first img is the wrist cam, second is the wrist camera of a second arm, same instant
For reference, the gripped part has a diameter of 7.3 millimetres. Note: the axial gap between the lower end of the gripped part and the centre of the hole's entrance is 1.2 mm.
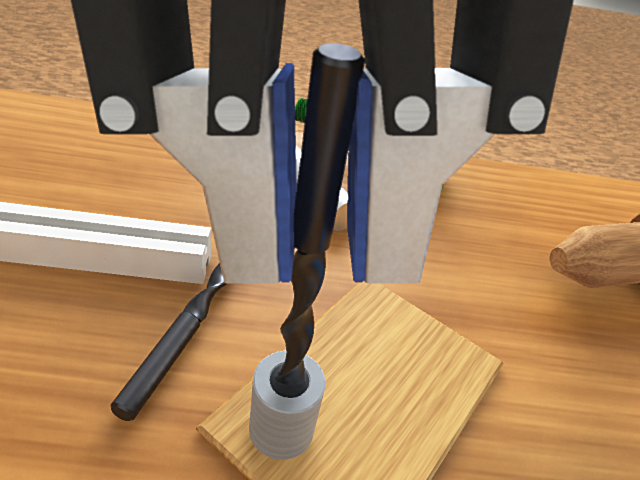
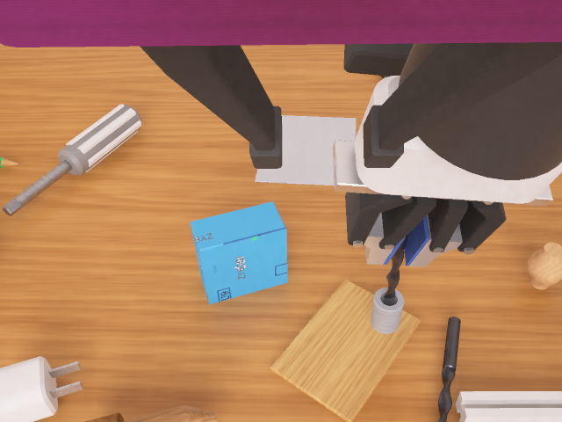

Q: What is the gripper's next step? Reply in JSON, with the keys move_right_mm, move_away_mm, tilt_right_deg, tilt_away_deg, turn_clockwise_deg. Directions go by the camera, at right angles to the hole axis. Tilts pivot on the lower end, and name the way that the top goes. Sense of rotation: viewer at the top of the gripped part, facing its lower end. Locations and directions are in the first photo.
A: {"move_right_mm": 0.1, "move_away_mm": 0.7, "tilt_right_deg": 0, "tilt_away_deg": 0, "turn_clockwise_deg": 0}

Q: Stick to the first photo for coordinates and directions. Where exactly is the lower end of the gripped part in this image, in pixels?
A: x=289, y=378

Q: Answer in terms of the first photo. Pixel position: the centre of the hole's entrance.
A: x=289, y=379

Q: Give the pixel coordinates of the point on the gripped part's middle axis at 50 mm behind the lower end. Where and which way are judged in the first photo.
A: x=315, y=212

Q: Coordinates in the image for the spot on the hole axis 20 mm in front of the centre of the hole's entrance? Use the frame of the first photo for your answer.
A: x=298, y=325

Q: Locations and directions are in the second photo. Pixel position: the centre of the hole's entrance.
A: x=389, y=298

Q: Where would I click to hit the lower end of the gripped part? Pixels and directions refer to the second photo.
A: x=389, y=296

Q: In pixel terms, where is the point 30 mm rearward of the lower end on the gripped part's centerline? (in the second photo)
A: x=395, y=261

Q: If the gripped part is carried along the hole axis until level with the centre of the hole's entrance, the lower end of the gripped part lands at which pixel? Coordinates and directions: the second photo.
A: x=389, y=297

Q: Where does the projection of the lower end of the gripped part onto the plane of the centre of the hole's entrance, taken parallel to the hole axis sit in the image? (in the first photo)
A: x=289, y=381
